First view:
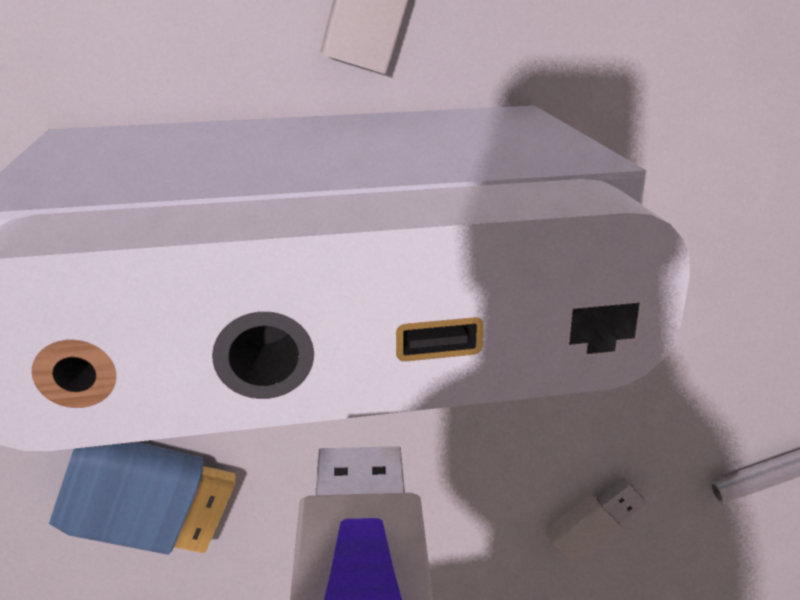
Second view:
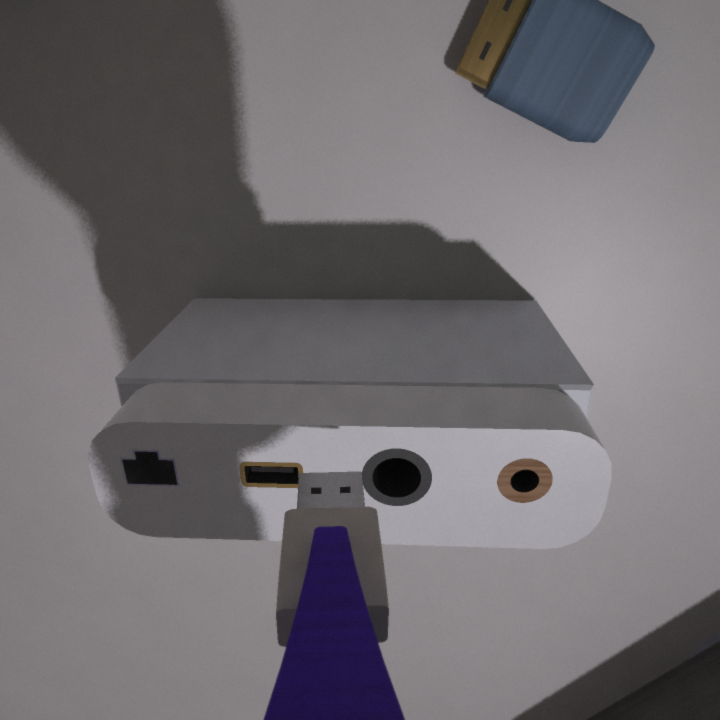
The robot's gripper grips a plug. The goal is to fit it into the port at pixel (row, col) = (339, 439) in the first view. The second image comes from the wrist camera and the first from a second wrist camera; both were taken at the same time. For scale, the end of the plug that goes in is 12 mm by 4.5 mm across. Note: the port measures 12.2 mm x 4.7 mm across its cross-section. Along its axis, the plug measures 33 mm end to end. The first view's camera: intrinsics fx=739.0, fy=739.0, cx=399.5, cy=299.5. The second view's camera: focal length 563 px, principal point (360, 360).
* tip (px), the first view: (359, 458)
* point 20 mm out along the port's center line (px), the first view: (471, 408)
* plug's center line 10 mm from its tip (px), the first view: (360, 504)
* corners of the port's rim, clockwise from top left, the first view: (402, 330), (477, 323), (476, 348), (402, 355)
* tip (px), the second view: (330, 480)
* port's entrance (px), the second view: (271, 474)
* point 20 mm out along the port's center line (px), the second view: (251, 537)
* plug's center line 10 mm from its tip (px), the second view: (331, 516)
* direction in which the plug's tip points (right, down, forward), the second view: [-0.06, -0.43, 0.90]
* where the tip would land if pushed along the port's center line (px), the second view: (337, 438)
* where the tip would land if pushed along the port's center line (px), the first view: (348, 402)
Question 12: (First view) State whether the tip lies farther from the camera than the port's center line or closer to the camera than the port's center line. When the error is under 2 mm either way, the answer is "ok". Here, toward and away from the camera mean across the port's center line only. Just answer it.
farther
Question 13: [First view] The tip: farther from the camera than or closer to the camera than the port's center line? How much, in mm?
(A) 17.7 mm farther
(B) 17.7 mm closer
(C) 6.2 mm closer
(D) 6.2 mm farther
D
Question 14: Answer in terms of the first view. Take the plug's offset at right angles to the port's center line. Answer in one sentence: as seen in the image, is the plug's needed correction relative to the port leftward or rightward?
Its needed correction is rightward.
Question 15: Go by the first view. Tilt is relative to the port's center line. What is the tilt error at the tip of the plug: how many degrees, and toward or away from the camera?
2° away from the camera
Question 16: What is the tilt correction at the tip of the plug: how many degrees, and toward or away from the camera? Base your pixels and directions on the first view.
2° toward the camera
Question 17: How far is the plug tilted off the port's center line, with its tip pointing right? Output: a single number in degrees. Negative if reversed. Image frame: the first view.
6
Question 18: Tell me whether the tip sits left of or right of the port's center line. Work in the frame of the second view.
right
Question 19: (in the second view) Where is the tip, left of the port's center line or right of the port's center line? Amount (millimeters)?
right, 12.2 mm
